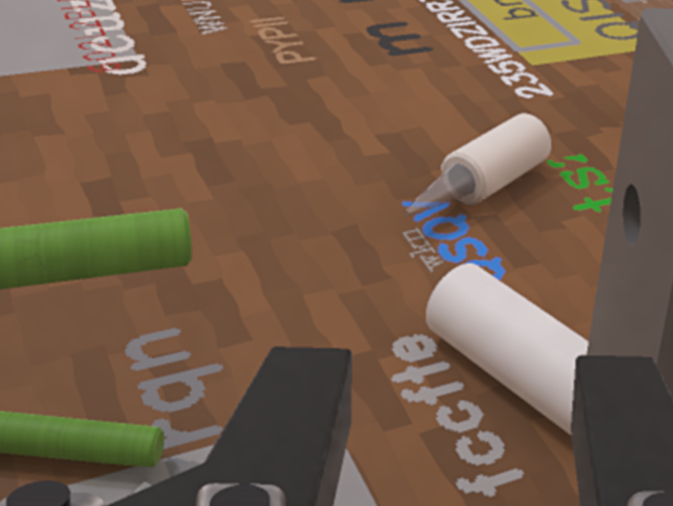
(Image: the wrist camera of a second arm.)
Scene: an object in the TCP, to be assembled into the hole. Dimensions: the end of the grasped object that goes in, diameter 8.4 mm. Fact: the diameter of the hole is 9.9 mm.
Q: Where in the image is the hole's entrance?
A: x=631, y=214
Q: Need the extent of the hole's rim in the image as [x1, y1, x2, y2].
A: [622, 184, 640, 245]
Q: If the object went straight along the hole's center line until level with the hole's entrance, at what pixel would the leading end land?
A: x=637, y=227
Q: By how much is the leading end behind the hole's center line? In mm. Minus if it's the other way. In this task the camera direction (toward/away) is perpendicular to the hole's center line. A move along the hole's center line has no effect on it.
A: -3.1
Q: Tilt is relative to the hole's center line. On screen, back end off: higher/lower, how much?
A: Lower, 6°
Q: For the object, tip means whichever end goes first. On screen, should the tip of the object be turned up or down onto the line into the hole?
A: down
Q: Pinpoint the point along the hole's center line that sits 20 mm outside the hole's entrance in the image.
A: x=509, y=216
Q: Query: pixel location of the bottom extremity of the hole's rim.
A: x=632, y=245
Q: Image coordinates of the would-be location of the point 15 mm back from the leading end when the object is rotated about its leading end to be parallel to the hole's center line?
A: x=78, y=238
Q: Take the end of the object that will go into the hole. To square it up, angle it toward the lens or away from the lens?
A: Toward the lens
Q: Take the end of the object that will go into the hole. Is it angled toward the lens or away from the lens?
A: Away from the lens
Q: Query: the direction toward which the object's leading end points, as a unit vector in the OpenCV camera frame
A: [0.92, -0.08, 0.37]
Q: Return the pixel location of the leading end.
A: x=189, y=236
